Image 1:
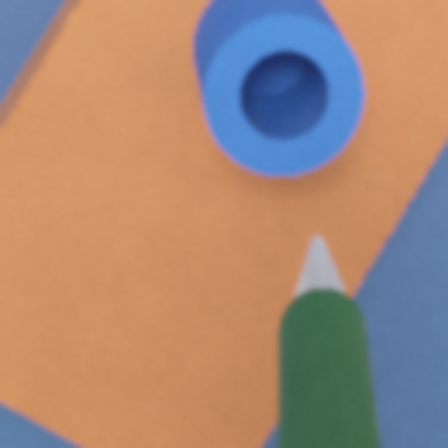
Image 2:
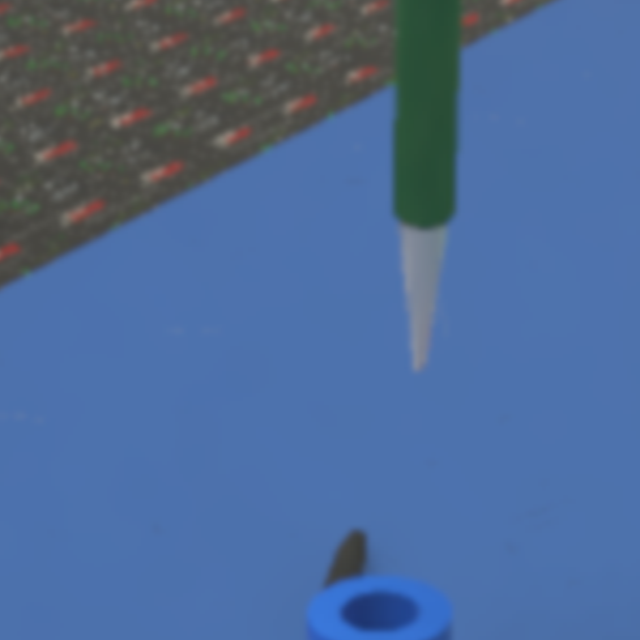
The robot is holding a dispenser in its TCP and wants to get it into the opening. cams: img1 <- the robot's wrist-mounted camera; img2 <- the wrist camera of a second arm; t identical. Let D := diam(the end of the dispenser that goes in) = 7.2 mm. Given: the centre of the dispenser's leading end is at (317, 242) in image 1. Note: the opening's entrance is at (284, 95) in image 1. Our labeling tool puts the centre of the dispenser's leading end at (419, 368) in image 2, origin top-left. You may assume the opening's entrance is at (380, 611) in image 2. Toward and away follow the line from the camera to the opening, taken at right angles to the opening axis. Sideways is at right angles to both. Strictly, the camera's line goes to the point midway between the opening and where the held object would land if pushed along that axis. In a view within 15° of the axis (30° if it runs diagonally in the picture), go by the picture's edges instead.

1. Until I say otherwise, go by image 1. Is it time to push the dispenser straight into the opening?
No. Swing the dispenser's back end 6° right, pivoting on its leading end. Shift the dispenser 2.7 mm right and 5.8 mm toward the camera. Then push it straight in.
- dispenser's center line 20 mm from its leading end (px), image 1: (321, 310)
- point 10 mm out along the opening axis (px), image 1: (292, 114)
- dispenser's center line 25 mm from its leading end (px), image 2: (423, 213)
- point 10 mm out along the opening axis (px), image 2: (379, 555)
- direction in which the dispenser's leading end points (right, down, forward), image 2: [-0.06, 0.83, 0.56]
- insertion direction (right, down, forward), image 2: [-0.03, 0.88, 0.47]
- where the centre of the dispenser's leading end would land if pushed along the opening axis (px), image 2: (420, 608)
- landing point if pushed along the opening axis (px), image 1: (280, 141)
